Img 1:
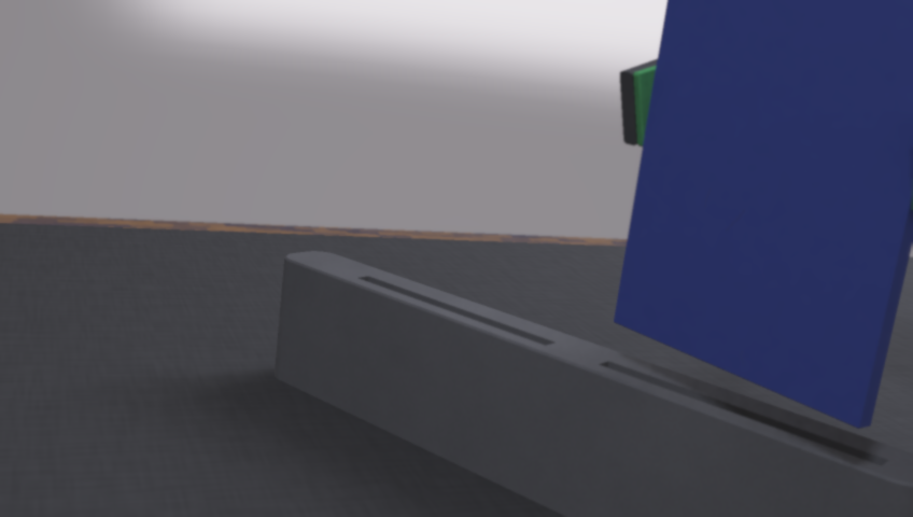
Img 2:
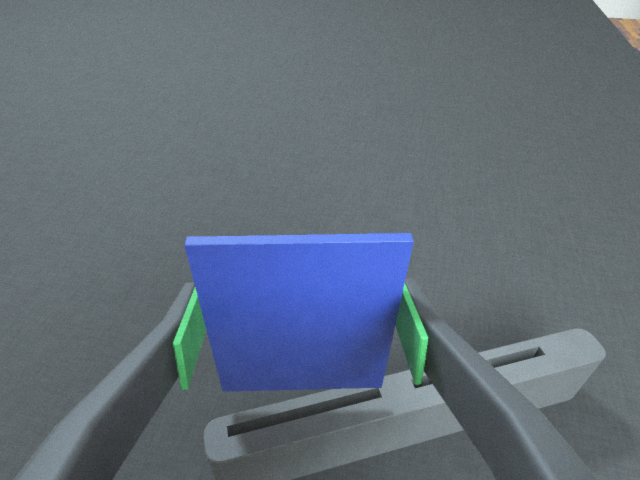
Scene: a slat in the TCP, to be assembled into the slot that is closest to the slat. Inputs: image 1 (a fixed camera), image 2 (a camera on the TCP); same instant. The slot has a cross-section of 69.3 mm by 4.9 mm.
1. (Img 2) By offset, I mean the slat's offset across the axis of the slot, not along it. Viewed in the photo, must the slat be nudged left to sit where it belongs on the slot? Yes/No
No
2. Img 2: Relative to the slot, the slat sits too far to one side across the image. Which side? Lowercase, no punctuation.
left
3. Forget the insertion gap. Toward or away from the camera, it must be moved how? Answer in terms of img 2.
Toward the camera
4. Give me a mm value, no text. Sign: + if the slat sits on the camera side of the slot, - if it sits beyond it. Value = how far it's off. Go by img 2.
-6.2
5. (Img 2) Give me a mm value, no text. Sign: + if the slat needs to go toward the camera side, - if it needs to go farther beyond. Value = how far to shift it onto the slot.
6.2
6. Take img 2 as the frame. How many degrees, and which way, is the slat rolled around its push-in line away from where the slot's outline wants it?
14° clockwise.
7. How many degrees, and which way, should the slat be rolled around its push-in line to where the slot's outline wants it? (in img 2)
14° counterclockwise.
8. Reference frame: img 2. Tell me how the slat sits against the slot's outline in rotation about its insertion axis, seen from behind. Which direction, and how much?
Clockwise, 14 degrees
